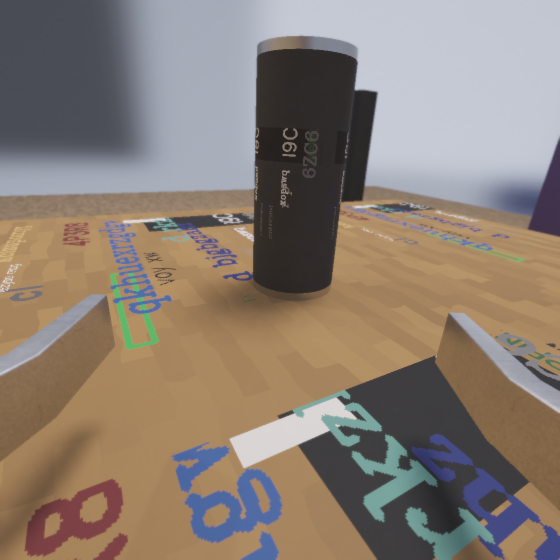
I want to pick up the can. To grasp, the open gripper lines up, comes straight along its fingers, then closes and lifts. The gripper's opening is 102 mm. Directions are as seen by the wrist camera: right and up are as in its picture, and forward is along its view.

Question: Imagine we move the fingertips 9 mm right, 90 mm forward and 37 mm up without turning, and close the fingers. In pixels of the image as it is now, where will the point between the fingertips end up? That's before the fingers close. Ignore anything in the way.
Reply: (292, 242)

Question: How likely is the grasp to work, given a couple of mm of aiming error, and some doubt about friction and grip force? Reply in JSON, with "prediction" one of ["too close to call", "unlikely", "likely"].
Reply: {"prediction": "unlikely"}

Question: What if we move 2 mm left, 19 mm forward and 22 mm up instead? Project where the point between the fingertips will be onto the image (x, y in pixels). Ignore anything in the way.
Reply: (270, 260)

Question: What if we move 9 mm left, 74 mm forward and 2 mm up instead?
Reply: (260, 305)

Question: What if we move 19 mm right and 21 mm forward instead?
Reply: (328, 321)

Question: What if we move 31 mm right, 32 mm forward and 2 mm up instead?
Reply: (354, 312)

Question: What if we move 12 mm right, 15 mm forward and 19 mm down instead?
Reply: (311, 377)

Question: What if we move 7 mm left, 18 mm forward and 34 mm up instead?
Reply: (258, 229)

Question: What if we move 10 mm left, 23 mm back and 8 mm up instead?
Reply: (233, 312)
